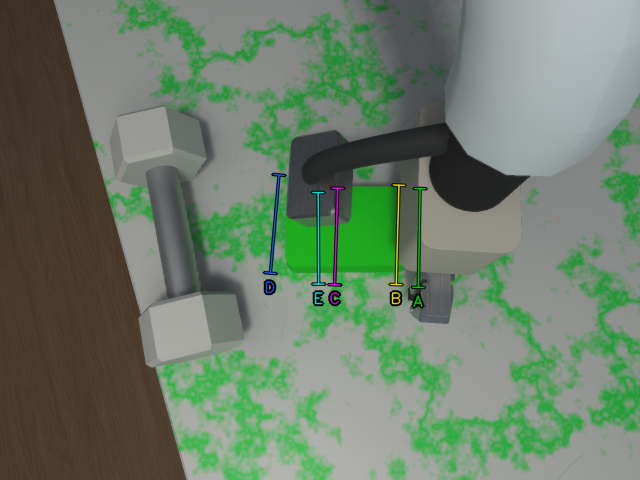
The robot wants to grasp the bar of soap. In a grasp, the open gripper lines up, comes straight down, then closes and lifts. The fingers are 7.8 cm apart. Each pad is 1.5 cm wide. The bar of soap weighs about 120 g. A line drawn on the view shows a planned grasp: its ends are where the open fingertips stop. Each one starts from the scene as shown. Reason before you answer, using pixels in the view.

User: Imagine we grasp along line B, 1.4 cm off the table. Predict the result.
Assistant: Open fingertips: (396, 284) and (398, 185)
Way in: clear.
The fingers overlap it by 1.3 cm from their tips.
Width at the pads: 6.0 cm
Once gripped, the pads press on it head-on.
Weight: about 120 g
Center of mass: (347, 230), 3.9 cm horizontally from the middle of where it's gripped
The pads can hold that.
Answer: It's held firmly, and lifts cleanly.

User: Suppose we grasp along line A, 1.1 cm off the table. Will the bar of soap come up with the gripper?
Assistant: Open fingertips: (418, 287) and (420, 188)
Way in: clear.
The fingers overlap it by 1.6 cm from their tips.
They only catch its edge, so the first finger pushes it aside.
Answer: No.
